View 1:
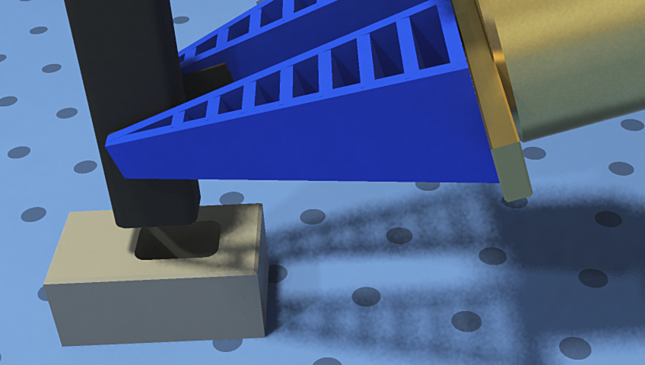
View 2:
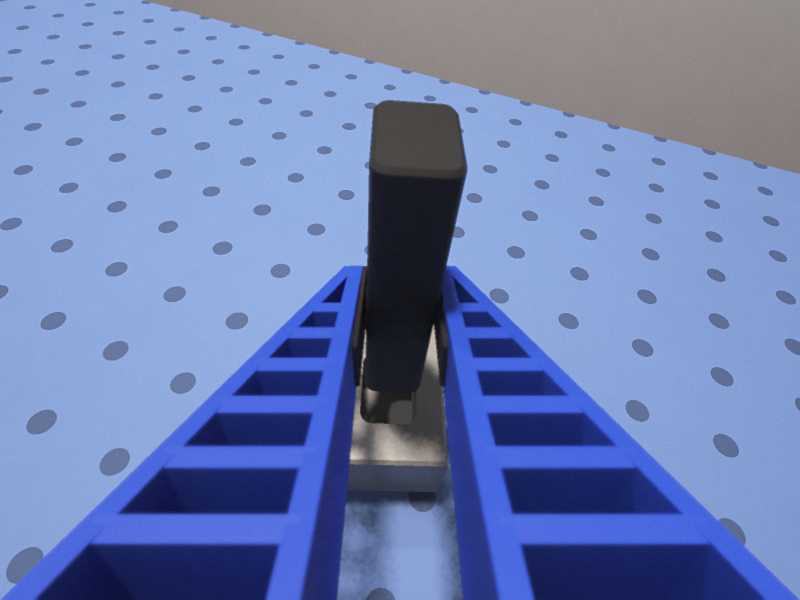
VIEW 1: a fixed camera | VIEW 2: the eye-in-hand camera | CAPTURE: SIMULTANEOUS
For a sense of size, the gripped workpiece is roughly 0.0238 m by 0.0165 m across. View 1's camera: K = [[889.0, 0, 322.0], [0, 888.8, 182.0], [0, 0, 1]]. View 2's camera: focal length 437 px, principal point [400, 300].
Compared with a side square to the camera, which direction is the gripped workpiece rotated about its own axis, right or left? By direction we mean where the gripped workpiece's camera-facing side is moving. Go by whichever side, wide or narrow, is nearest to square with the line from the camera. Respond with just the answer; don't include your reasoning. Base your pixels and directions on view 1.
Left
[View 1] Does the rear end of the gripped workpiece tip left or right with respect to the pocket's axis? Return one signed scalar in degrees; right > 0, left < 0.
0
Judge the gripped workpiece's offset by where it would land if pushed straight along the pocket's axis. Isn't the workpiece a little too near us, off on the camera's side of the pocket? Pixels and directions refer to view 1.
No
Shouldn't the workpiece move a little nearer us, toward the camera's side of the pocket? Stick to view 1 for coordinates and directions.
Yes
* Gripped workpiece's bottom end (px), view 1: [159, 211]
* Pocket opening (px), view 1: [178, 239]
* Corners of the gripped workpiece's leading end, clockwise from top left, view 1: [126, 198], [198, 195], [193, 225], [118, 228]
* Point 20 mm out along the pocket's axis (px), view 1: [168, 186]
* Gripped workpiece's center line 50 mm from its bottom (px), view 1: [130, 60]
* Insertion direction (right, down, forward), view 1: [0.05, 0.81, 0.58]
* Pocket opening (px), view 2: [388, 386]
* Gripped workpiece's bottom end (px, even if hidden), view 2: [393, 358]
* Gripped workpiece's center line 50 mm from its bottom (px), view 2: [406, 239]
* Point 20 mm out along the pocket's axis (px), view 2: [392, 353]
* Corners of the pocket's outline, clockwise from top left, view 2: [363, 352], [415, 354], [417, 424], [359, 422]
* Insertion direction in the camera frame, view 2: [-0.07, 0.63, 0.77]
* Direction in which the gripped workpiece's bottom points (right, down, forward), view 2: [-0.07, 0.63, 0.77]
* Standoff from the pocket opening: 10 mm
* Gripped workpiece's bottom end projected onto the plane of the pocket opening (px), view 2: [391, 375]
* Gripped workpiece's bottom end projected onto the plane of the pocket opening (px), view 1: [164, 239]
